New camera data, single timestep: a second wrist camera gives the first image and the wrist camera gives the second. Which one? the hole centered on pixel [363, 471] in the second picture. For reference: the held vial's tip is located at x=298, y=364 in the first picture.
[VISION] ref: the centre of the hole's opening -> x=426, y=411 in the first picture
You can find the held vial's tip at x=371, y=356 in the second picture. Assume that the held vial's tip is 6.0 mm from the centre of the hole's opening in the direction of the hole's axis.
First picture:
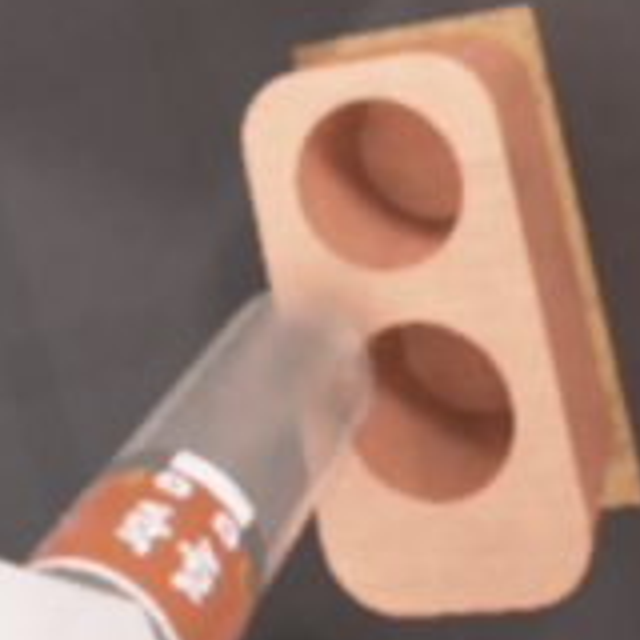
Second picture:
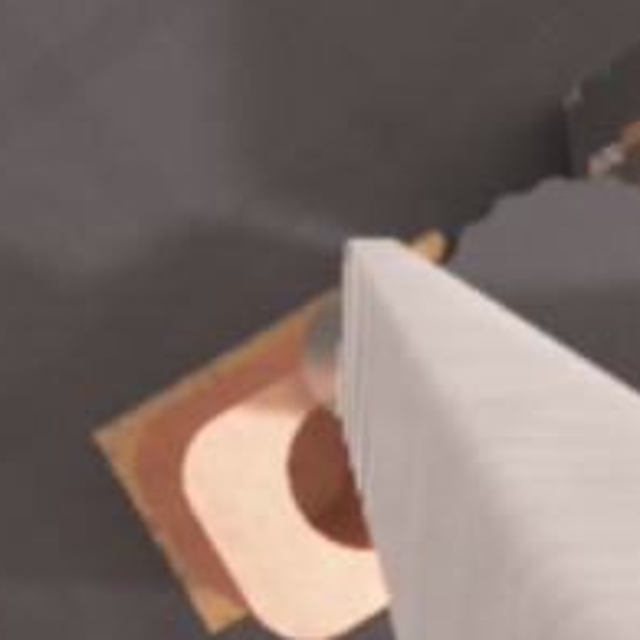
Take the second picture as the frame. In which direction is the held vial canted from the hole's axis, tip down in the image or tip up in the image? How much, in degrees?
Up, 1.0°
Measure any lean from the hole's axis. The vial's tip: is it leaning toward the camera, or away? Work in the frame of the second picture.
away
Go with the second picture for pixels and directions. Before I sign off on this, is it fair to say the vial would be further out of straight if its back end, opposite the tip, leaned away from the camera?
No
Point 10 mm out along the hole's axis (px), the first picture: x=414, y=430
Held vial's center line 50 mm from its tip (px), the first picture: x=183, y=529
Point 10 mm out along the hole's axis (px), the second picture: x=384, y=475
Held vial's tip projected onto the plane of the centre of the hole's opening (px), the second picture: x=359, y=357
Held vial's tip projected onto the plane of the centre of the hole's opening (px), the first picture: x=308, y=354
